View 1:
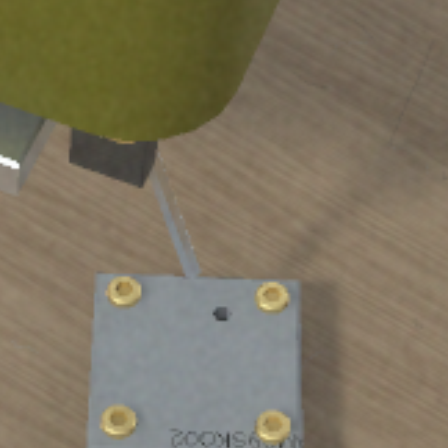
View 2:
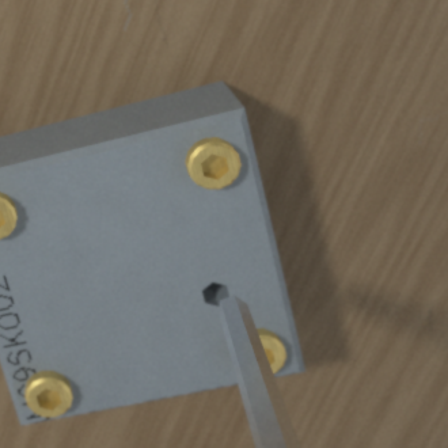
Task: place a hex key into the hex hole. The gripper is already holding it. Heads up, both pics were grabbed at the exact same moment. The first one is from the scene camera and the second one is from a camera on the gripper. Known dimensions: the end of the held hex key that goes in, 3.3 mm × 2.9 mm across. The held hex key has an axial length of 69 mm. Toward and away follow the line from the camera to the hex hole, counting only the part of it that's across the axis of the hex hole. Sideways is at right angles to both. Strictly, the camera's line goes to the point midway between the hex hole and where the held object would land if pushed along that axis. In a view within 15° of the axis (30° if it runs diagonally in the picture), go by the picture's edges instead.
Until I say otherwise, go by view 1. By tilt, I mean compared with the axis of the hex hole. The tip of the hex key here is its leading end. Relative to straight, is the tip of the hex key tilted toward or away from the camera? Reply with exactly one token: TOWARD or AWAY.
AWAY

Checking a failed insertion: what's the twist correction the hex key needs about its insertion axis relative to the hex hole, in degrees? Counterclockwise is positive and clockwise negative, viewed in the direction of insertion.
18°

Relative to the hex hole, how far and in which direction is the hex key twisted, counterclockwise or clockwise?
It's twisted 18° clockwise.

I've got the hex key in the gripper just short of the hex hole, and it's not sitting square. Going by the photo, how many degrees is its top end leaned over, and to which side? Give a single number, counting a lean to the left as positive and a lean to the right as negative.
13°

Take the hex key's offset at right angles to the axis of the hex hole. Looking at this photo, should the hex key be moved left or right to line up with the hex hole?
It should be moved right.

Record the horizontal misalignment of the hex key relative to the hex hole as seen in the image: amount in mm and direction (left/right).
6 mm left

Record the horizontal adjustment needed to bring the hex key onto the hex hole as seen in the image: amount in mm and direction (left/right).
6 mm right
